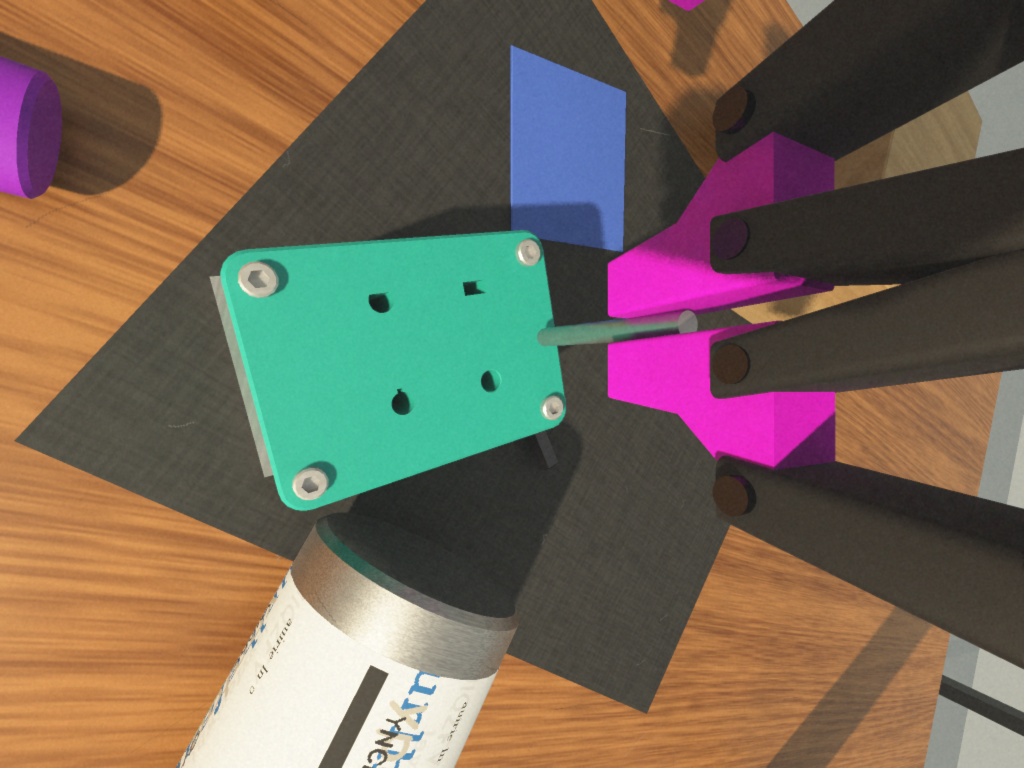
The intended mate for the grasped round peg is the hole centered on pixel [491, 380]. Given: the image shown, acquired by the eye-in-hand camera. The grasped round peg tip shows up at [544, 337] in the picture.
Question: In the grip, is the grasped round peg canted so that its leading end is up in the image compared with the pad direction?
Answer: yes

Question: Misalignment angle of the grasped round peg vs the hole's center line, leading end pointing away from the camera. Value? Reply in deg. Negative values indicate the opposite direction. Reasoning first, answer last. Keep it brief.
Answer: Leading end at [544, 337]
30 mm back along its center line: [636, 329]
If it were straight, that would be at [643, 332]
The difference has a component of 6.7 px closer to the camera
At about 4.16 px/mm, that's 6.7 / 4.16 = 1.6 mm
Its rear end leans asin(1.6 / 30) = 3° that way, so its leading end points farther from the camera
Final answer: 3

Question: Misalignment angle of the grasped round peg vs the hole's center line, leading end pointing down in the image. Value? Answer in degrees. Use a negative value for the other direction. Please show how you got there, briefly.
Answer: Leading end at [544, 337]
30 mm back along its center line: [636, 329]
If it were straight, that would be at [643, 332]
The difference has a component of 2.8 px up in the image
At about 5.82 px/mm, that's 2.8 / 5.82 = 0.5 mm
Its rear end leans asin(0.5 / 30) = 1° that way, so its leading end points down in the image
Final answer: 1

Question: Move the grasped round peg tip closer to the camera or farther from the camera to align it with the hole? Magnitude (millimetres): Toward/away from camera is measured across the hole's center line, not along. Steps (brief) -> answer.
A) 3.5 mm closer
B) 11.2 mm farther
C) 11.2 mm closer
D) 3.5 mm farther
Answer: Leading end at [544, 337], hole at [491, 380]
Gap along the axis ≈ 4.7 mm
Pushed straight in, it lands at [533, 337]
Its miss has a component of 41.1 px farther from the camera
Scale that way ≈ 3.66 px/mm
Offset = 41.1 / 3.66 = 11.2 mm
Final answer: C
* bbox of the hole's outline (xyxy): [481, 370, 500, 391]
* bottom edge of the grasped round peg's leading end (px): [544, 346]
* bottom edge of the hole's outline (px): [490, 391]
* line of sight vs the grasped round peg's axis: 32°
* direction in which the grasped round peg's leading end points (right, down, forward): [-0.46, -0.05, 0.89]
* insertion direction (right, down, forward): [-0.51, -0.06, 0.86]
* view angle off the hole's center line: 28°
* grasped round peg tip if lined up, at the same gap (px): [501, 382]
